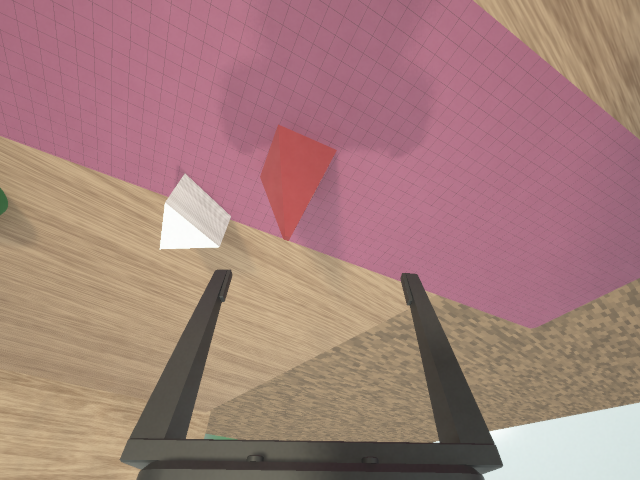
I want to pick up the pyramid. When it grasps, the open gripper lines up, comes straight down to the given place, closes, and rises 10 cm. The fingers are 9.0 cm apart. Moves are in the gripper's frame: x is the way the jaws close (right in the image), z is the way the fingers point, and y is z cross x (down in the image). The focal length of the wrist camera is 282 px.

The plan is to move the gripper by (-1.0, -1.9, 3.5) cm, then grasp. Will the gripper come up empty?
Yes.
